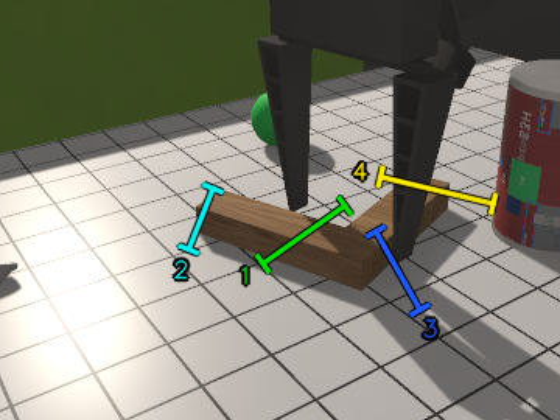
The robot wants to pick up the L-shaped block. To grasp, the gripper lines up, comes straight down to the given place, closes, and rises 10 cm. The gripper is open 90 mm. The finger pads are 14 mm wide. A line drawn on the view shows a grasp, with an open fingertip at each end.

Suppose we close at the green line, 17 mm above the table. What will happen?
It's held firmly, and lifts cleanly.
